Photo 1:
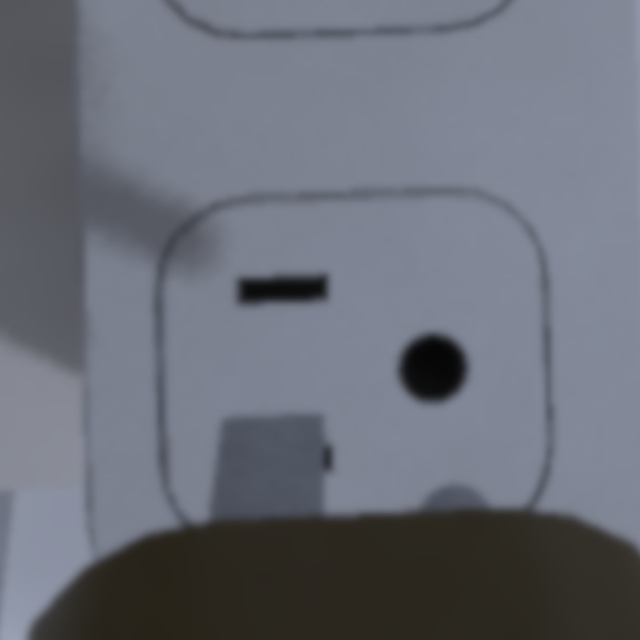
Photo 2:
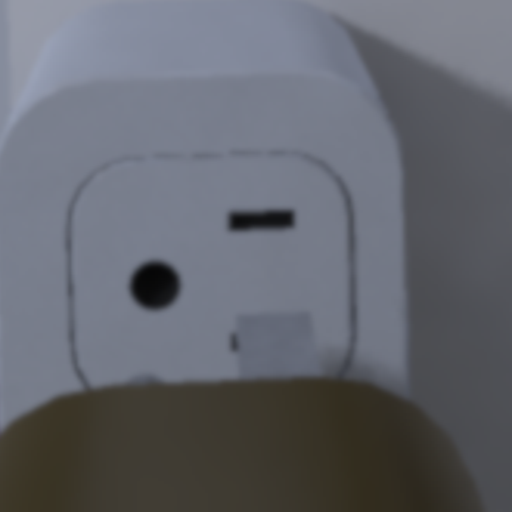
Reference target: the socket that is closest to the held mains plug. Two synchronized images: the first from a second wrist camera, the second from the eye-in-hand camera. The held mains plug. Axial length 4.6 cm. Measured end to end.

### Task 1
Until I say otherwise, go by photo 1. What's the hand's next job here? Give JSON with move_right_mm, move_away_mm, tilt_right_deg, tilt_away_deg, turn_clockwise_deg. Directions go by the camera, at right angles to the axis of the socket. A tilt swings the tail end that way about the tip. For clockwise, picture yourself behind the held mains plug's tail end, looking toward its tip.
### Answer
{"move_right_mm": -0.2, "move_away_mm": 0.1, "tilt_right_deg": 0, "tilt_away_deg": -1, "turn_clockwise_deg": 0}
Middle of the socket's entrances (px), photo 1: (354, 371)
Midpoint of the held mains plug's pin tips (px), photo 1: (359, 521)
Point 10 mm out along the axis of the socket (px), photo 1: (355, 451)
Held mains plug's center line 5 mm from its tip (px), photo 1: (360, 577)
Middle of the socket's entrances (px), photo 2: (212, 283)
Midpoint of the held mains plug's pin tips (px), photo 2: (214, 395)
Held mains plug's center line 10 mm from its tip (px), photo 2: (216, 478)
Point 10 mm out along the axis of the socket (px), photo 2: (214, 341)
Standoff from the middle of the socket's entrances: 17.6 mm
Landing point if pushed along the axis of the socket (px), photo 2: (211, 284)
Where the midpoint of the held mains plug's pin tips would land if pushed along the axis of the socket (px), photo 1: (356, 370)
